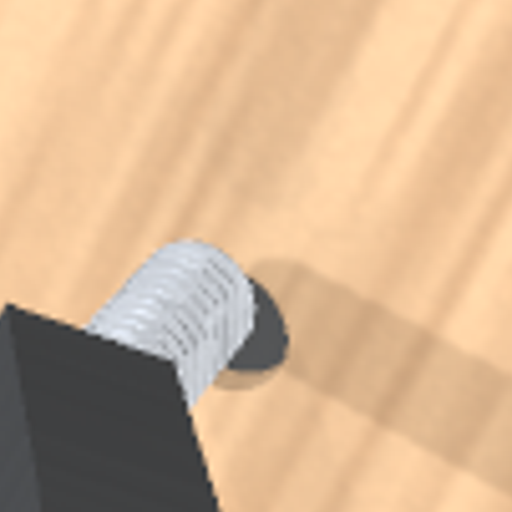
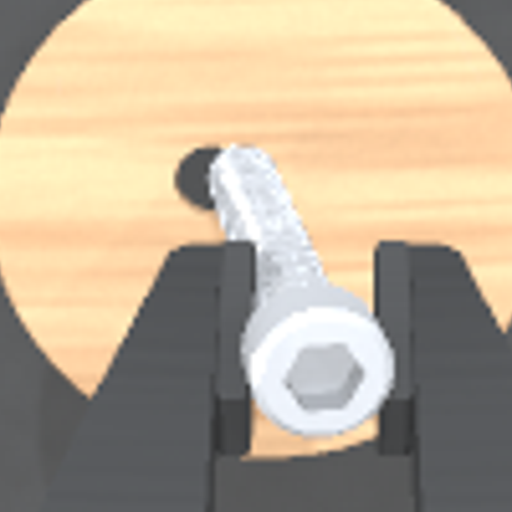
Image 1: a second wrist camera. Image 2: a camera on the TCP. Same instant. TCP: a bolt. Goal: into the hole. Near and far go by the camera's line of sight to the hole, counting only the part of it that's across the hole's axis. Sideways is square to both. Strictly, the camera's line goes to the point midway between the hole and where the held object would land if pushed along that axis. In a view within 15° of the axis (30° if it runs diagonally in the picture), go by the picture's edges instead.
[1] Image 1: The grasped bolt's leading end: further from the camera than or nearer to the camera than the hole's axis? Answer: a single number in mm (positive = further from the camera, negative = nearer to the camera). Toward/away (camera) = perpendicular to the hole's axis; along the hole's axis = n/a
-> -3
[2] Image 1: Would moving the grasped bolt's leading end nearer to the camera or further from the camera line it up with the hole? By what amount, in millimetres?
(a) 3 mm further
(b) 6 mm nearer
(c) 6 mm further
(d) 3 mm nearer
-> a
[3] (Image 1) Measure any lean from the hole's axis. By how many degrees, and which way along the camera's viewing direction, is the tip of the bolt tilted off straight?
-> 9° away from the camera
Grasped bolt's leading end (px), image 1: (196, 298)
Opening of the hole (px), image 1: (222, 327)
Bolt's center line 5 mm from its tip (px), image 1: (162, 338)
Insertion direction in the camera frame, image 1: [0.40, -0.25, 0.88]
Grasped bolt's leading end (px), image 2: (241, 175)
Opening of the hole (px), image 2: (212, 181)
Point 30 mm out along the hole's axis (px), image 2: (190, 315)
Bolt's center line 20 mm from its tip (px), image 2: (273, 255)
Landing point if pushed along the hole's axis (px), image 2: (243, 165)
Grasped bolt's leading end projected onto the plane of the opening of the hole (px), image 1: (218, 269)
